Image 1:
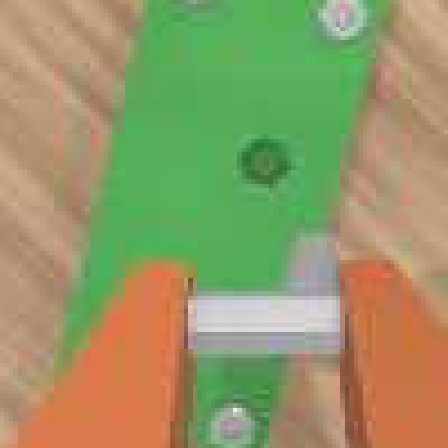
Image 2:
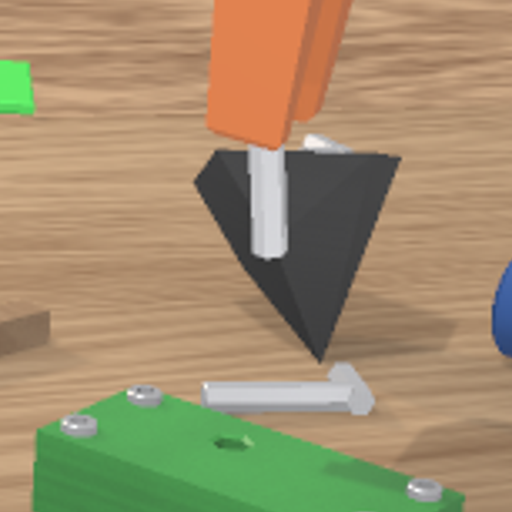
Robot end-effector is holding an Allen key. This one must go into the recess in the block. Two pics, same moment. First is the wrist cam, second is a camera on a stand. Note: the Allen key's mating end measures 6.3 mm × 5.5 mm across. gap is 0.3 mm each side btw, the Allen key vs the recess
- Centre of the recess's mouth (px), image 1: (264, 165)
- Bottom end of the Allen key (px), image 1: (314, 257)
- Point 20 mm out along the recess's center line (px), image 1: (269, 202)
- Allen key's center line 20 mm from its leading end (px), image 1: (311, 294)
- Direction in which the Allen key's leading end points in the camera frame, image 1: [0.04, -0.11, 0.99]
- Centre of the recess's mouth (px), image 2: (231, 441)
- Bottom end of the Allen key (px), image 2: (270, 253)
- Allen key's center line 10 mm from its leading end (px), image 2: (268, 200)
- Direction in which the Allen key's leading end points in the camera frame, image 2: [-0.02, 0.88, 0.48]
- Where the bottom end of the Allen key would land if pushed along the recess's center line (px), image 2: (253, 436)
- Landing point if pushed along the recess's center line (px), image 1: (298, 182)

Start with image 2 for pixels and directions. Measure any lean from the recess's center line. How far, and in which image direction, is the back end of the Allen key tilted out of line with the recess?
7° to the left

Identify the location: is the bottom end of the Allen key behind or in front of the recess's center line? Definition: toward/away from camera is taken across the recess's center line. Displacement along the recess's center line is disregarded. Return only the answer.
Behind

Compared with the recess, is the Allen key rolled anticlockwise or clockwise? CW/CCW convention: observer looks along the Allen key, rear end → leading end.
Anticlockwise

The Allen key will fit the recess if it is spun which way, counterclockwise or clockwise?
clockwise

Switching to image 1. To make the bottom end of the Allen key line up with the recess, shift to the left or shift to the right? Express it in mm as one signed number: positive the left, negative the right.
4.7

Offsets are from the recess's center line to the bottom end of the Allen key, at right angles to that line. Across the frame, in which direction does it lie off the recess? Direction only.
right

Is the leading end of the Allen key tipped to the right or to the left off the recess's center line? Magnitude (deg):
5 degrees right

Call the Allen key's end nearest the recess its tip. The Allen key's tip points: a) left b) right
b

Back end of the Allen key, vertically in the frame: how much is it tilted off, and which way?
6°, up
